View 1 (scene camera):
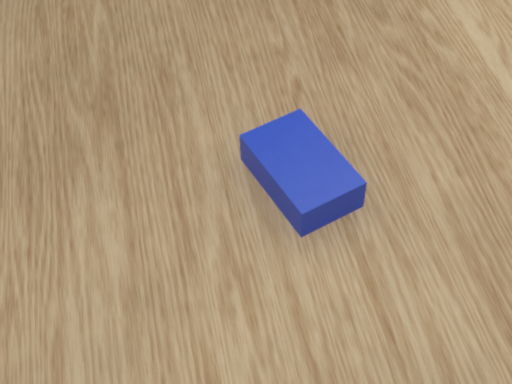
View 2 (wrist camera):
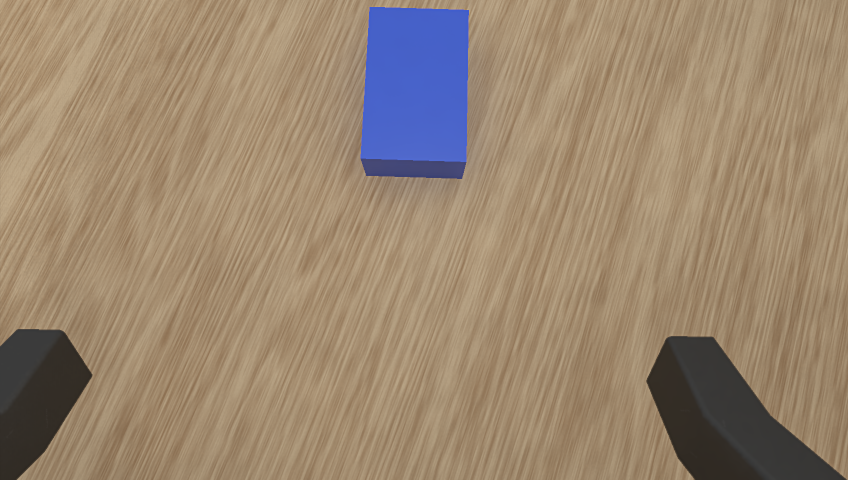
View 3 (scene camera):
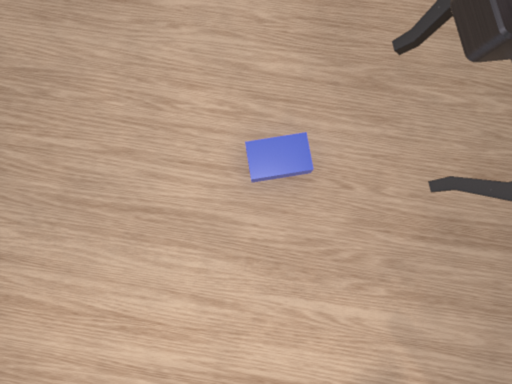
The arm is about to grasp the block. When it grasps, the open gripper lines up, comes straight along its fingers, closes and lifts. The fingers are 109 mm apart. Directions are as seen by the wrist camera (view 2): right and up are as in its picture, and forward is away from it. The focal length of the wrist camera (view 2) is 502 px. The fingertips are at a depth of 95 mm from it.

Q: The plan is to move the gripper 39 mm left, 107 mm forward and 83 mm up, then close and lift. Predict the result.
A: A finger hits the block on the way in.
